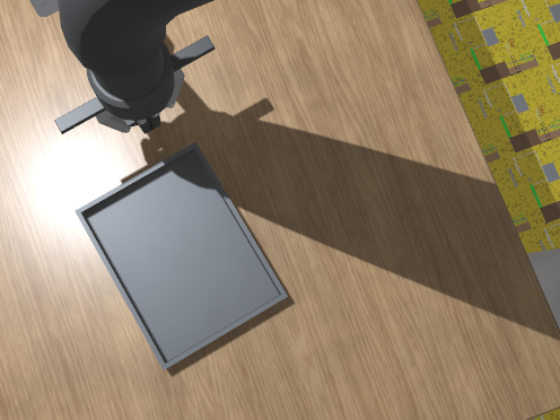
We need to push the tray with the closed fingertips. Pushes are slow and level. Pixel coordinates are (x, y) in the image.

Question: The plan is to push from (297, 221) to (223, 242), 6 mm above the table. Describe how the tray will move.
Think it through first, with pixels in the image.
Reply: In the image, it goes mostly left.
The center of mass is at (180, 254).
The push's line passes through the center of mass.
Pushing left, through the center of mass, slides it with almost no turn.
Answer: It slides along with almost no turn.
